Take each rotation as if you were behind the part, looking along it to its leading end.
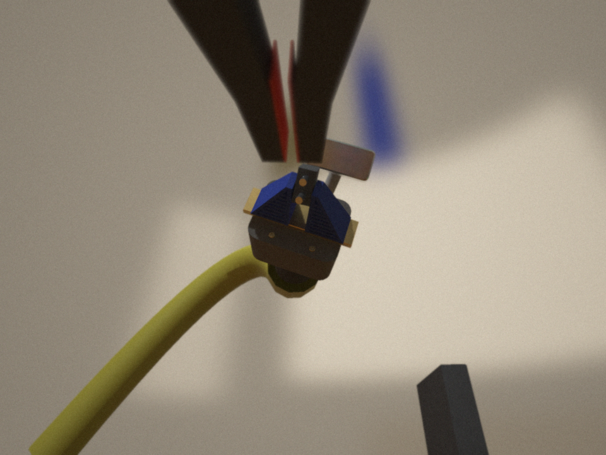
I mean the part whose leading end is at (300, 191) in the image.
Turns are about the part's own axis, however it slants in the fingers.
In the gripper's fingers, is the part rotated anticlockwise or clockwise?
clockwise
